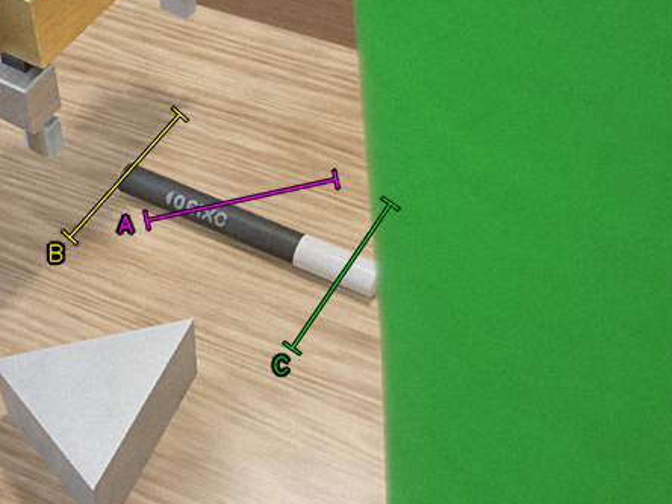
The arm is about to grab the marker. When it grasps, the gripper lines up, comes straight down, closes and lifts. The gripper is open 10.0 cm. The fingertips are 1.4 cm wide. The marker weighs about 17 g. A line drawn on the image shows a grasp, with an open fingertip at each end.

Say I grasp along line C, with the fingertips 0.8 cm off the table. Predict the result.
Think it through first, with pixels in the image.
Open fingertips: [292, 348] and [390, 203]
Way in: clear.
The fingers overlap it by 0.8 cm from their tips.
Width at the pads: 1.6 cm
Once gripped, the pads press on it about 5° from head-on.
Weight: about 17 g
Center of mass: [246, 227], 5.4 cm horizontally from the middle of where it's gripped
The pads can hold that.
Answer: It's held firmly, and lifts cleanly.
